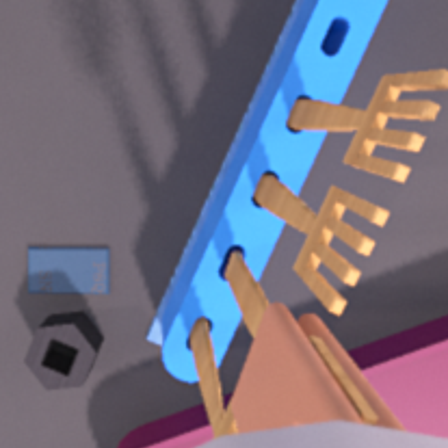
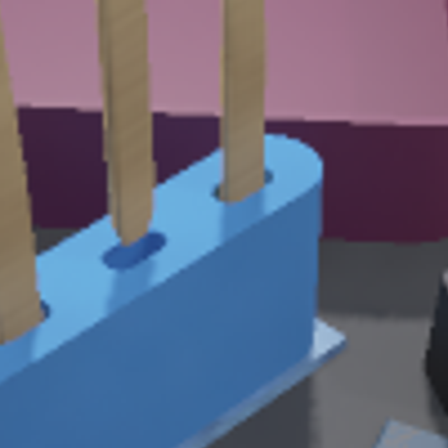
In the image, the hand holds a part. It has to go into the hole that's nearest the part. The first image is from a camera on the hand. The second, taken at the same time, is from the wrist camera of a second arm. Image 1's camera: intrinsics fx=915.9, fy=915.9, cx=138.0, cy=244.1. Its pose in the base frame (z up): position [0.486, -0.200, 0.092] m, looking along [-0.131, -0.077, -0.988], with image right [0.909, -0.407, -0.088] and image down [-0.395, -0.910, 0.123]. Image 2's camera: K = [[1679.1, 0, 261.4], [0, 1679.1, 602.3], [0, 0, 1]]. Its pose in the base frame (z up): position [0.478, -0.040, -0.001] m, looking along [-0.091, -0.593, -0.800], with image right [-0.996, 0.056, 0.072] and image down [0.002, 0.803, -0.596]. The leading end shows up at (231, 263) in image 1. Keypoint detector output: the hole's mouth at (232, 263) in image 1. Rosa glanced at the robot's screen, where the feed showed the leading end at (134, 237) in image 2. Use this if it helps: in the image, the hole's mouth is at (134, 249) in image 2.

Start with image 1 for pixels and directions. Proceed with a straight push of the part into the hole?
No. Roll the part 5° clockwise, as seen from its rear end. Then slide it straight in.
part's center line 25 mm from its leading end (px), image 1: (240, 280)
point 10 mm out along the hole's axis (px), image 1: (235, 269)
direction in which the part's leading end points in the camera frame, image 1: [0.01, -0.16, 0.99]
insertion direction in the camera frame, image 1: [0.01, -0.16, 0.99]
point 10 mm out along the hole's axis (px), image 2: (131, 195)
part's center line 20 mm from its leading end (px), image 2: (128, 123)
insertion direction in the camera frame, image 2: [-0.01, 0.64, 0.76]
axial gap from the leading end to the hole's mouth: 2.8 mm
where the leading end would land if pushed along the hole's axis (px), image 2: (135, 251)
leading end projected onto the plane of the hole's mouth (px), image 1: (231, 261)
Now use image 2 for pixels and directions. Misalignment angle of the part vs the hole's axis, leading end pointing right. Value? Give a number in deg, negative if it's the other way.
0
